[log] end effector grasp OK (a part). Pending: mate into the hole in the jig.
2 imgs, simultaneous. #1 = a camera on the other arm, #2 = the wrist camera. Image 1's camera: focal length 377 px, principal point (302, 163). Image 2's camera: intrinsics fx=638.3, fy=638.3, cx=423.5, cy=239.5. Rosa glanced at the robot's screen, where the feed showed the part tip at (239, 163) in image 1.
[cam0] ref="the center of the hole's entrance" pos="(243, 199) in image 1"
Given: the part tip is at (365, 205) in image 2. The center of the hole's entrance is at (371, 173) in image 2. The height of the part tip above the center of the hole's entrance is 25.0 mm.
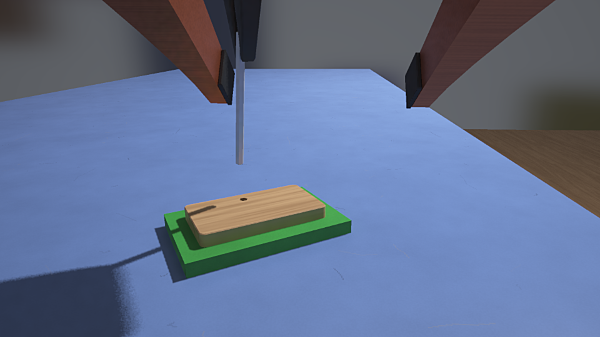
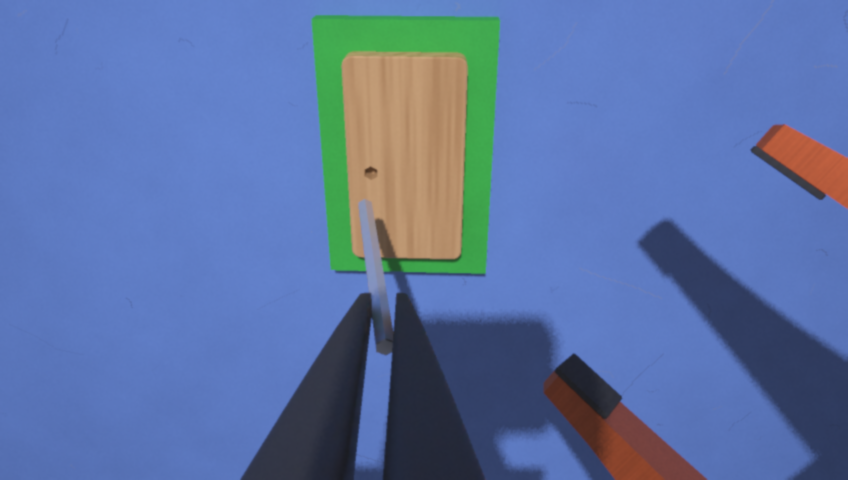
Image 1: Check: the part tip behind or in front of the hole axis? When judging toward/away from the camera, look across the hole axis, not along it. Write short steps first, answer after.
Image 1: tip at (239, 163), hole at (243, 199)
Image 2: tip at (365, 205), hole at (371, 173)
Let g be the gap along the axis, d the offset away from image 1's camera, and s the offset to the right in image 1
s ≈ -1.2 mm
In image 1 it looks 22.6 mm out along the axis: 0.92 g + 0.39 d = 22.6
In image 2 it looks 1.1 mm across the axis (right is positive): -1.0 d + 0.02 s = 1.1
Solving: g = 25.0 mm, d = -1.1 mm
So: In front
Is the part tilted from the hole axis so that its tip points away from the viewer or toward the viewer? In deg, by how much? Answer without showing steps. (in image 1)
Away, 10°
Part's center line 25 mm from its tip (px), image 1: (239, 126)
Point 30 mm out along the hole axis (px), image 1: (240, 155)
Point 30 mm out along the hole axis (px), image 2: (360, 207)
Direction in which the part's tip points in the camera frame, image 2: [-0.14, -0.47, 0.87]
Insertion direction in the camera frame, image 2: [0.04, -0.47, 0.88]
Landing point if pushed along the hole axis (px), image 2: (373, 176)
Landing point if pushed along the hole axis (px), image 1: (241, 200)
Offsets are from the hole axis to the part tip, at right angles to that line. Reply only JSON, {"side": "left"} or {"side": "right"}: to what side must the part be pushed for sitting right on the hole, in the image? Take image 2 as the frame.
{"side": "left"}
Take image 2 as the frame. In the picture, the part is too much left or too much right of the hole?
Too much right
